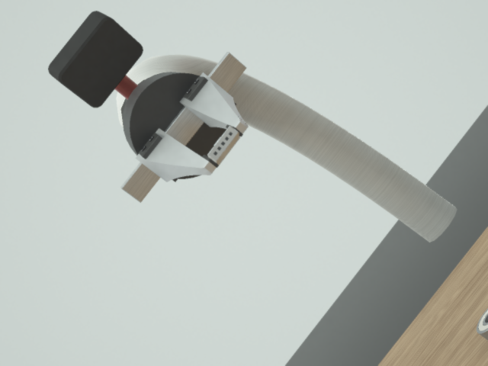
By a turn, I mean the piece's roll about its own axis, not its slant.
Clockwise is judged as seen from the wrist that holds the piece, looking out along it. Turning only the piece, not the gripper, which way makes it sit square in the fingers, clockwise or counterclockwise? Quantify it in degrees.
Counterclockwise, 1°
